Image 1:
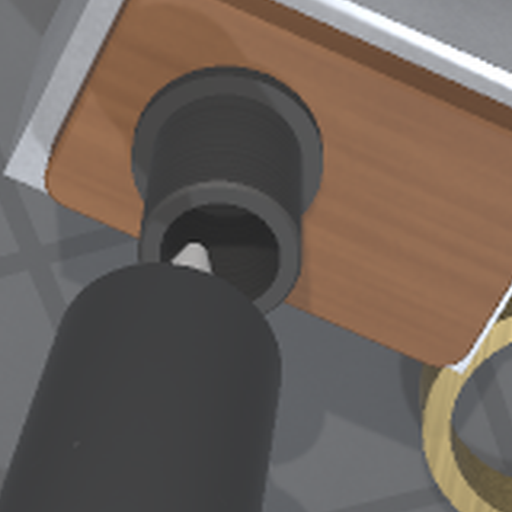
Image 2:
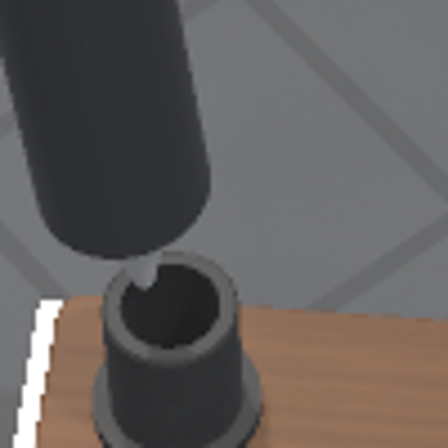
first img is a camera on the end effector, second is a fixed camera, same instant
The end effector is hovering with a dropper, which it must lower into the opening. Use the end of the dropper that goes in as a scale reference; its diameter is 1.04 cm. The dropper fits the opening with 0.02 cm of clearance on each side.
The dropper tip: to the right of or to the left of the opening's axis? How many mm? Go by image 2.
Left, 3 mm

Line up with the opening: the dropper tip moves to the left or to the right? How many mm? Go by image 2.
Right, 3 mm

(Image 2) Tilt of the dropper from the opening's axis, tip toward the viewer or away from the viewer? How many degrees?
0.0°

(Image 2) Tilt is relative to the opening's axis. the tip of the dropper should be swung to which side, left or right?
left

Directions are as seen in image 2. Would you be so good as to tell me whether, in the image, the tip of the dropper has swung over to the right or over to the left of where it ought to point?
It has swung 4.6° over to the right.

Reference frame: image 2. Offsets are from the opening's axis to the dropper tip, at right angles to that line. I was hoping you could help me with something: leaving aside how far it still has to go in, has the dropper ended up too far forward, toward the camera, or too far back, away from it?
back
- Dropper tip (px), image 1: x=195, y=253
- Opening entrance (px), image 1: x=219, y=256
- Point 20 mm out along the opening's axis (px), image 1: x=210, y=389
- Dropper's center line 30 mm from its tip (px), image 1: x=142, y=461
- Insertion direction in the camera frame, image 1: [0.06, -0.34, 0.94]
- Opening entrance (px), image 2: x=170, y=305
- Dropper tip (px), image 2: x=144, y=280
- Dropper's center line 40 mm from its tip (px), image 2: x=94, y=54
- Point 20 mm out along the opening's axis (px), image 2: x=162, y=196
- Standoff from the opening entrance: 3 mm
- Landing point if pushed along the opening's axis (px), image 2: x=145, y=296
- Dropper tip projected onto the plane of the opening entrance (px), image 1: x=196, y=235
